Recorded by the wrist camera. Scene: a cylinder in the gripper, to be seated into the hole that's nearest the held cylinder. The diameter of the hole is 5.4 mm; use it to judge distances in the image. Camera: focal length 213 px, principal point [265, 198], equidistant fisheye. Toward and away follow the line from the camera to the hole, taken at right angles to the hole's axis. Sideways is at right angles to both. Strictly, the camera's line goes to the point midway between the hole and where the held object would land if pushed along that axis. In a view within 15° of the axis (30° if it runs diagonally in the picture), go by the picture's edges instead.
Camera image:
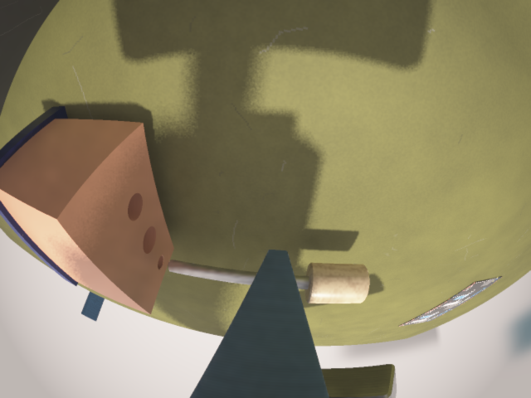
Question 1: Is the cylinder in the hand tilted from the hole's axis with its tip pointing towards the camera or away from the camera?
Away
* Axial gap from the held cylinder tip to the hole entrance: 3.8 mm
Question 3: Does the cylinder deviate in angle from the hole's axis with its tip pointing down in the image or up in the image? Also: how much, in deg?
Down, 3°
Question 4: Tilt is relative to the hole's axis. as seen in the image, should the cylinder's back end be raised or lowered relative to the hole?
it should be lowered.
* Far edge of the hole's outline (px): [163, 263]
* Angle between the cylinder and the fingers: 90°
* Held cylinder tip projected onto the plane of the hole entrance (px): [161, 262]
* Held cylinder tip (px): [170, 265]
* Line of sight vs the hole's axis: 69°
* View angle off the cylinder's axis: 62°
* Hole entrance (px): [160, 262]
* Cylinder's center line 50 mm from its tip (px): [307, 282]
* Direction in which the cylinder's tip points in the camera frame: [-0.99, -0.07, 0.08]
